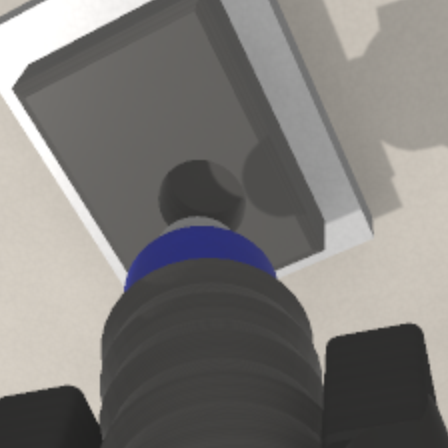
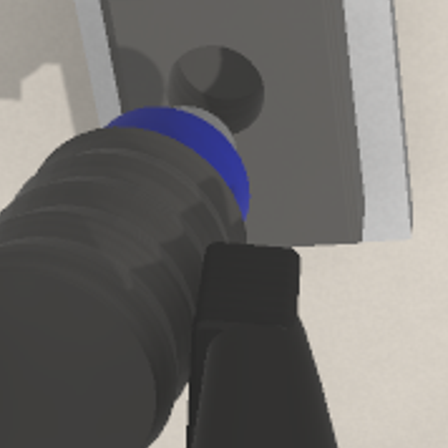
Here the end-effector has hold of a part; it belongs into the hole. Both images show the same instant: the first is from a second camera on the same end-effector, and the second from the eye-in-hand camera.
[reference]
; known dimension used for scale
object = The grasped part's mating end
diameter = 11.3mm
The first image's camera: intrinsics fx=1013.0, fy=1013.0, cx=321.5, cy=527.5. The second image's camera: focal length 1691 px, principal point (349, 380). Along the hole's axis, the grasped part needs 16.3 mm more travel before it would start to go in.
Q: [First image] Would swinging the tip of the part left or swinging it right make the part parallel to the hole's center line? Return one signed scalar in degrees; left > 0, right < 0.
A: -8.5
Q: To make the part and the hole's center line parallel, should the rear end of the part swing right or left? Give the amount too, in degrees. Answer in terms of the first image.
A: left, 8.5 degrees
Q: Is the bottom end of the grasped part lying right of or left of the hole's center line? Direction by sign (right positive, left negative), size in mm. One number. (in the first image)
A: 1
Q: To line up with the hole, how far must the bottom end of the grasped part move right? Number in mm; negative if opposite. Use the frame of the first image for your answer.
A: -1
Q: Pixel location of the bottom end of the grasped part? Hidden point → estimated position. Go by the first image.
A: (197, 255)
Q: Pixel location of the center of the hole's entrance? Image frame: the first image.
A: (202, 203)
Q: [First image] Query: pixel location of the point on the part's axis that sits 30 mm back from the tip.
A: (212, 389)
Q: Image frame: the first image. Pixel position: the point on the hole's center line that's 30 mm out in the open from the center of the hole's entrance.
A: (180, 306)
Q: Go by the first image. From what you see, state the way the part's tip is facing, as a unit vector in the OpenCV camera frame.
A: [-0.14, -0.68, 0.72]
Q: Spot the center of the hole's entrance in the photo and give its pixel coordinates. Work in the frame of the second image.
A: (215, 91)
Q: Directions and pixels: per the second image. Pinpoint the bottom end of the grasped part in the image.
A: (191, 150)
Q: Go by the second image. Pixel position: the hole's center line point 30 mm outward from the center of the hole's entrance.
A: (182, 210)
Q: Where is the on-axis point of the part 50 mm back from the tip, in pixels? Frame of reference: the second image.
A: (52, 357)
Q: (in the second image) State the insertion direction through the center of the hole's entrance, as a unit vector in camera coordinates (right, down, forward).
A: [0.06, -0.58, 0.81]
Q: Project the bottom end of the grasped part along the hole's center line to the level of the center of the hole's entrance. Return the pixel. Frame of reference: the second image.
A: (208, 89)
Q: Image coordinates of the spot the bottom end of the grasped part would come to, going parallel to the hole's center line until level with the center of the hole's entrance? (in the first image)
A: (208, 203)
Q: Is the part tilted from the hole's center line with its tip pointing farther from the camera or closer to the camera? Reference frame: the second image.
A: farther
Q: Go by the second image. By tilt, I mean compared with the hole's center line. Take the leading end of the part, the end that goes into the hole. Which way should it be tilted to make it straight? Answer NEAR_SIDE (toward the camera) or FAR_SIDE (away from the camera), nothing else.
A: NEAR_SIDE
